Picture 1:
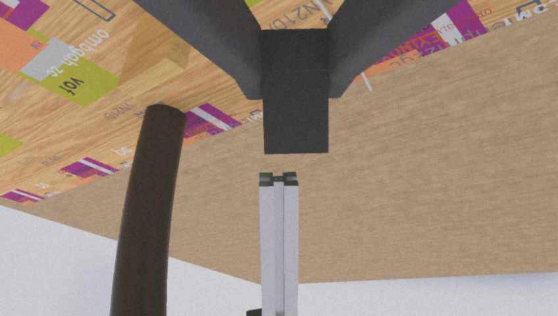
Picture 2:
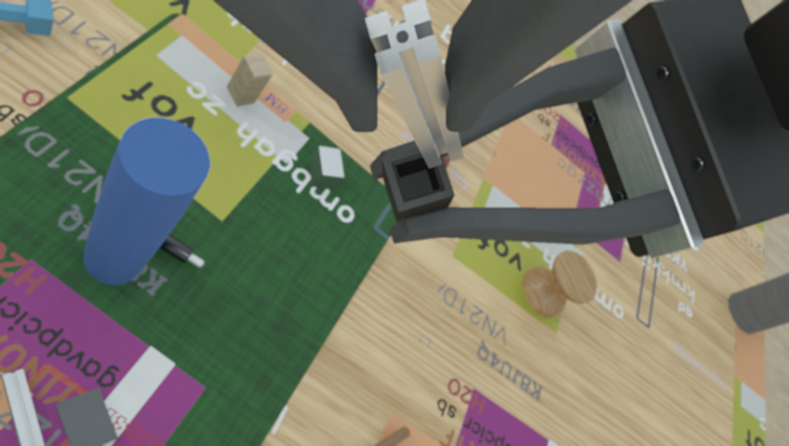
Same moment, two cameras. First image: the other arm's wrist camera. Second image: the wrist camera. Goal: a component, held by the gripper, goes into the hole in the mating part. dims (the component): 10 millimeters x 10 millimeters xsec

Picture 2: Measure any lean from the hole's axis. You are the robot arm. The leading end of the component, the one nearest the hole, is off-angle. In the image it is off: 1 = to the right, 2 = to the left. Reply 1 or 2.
1

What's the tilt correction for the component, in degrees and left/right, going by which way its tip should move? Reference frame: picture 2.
9° left

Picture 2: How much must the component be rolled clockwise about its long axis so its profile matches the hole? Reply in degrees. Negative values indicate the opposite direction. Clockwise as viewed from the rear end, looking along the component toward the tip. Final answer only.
-2

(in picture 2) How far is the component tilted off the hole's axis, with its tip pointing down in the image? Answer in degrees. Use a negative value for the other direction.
-2

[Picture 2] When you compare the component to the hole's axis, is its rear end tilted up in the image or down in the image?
Down

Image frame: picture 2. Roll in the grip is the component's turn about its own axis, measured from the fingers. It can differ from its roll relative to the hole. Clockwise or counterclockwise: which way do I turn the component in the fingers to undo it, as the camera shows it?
clockwise

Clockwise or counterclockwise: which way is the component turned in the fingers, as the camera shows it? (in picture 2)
counterclockwise

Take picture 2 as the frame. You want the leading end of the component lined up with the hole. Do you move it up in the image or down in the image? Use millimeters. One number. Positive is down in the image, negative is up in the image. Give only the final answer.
7.0

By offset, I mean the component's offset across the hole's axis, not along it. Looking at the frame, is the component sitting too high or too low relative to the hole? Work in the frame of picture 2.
Too high
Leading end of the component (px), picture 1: (278, 178)
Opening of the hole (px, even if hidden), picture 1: (295, 148)
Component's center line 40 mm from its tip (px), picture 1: (279, 307)
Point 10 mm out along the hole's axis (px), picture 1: (295, 184)
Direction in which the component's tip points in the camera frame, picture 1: [-0.01, -0.95, -0.32]
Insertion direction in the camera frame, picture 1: [-0.02, -0.99, -0.17]
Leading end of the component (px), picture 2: (441, 146)
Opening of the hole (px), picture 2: (418, 176)
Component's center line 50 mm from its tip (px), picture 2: (421, 89)
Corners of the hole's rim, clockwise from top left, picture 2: (395, 164), (429, 153), (440, 187), (406, 198)
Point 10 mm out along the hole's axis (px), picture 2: (419, 167)
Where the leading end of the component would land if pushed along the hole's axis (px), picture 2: (439, 152)
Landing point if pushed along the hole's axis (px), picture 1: (277, 153)

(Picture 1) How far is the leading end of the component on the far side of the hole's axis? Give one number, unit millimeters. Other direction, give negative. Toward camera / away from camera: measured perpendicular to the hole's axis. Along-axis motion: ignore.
-8.1

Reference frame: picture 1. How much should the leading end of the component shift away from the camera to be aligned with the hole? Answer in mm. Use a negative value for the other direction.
8.1
